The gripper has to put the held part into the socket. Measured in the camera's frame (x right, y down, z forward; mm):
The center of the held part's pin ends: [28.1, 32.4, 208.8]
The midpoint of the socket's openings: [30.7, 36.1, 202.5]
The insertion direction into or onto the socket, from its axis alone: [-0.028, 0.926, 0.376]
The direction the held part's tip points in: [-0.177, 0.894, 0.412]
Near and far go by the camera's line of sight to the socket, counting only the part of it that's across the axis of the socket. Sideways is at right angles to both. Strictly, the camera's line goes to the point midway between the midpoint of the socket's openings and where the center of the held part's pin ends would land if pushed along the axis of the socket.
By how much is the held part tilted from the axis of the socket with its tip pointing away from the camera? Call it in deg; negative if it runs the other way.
+1

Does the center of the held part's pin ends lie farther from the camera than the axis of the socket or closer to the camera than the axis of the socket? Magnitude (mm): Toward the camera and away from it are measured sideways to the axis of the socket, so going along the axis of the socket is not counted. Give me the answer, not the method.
Farther, 6.7 mm

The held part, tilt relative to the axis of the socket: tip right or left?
Left

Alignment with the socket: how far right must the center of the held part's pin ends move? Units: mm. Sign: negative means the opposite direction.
+3.9
